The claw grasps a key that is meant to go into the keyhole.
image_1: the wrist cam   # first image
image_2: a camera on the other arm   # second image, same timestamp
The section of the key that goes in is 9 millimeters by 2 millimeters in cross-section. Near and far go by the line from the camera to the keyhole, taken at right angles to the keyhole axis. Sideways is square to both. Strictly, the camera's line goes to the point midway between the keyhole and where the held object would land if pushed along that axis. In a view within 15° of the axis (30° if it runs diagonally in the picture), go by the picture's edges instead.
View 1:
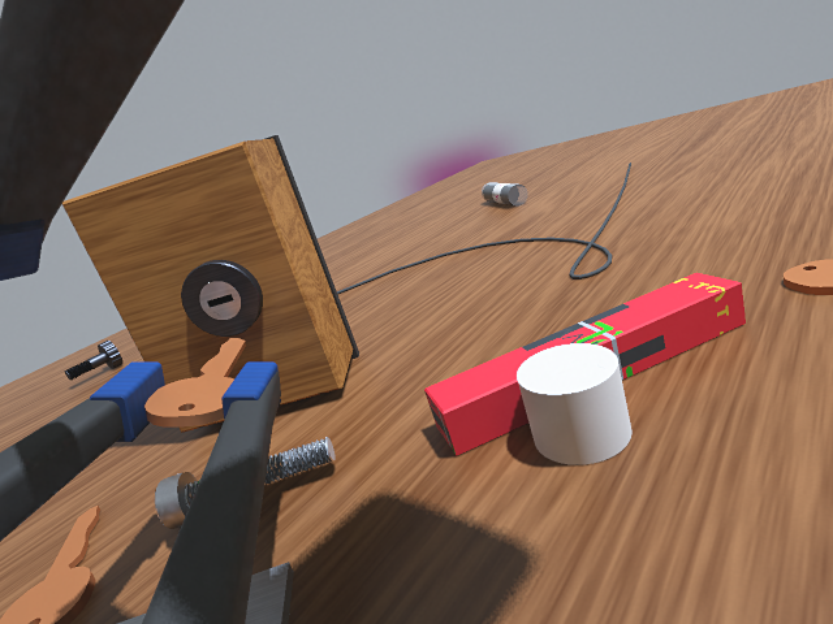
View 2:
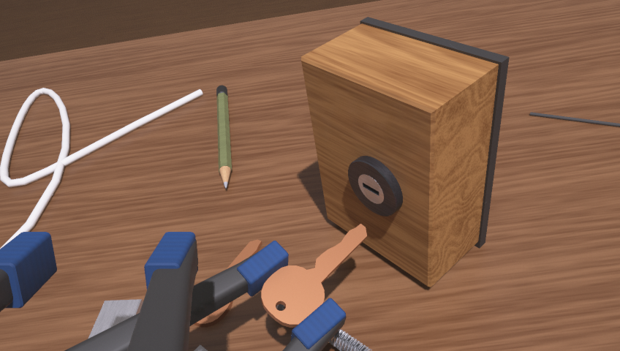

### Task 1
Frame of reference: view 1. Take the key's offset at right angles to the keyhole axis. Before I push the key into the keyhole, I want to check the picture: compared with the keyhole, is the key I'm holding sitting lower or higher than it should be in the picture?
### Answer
lower

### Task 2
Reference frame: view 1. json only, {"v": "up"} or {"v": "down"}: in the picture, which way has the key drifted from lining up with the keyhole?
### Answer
{"v": "down"}

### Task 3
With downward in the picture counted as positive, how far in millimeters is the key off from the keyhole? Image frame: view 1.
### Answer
+11 mm

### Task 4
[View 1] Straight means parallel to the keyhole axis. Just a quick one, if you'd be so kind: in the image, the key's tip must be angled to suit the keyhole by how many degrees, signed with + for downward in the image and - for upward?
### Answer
-2°

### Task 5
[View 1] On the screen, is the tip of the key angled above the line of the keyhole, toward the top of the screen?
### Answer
No

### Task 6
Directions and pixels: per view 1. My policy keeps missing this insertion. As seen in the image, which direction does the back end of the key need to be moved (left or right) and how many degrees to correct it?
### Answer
Left, 6 degrees

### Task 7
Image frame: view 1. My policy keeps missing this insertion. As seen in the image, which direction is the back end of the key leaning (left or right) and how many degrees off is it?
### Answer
Right, 6 degrees

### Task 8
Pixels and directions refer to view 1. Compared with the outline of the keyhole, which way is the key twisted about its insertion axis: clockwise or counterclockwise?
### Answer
It's twisted clockwise.

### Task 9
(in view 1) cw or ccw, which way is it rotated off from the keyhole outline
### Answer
cw

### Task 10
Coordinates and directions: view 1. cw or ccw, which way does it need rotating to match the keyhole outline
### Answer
ccw

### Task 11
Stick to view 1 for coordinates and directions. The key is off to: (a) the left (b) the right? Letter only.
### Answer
b

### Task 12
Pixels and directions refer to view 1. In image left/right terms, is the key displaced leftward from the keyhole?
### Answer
No
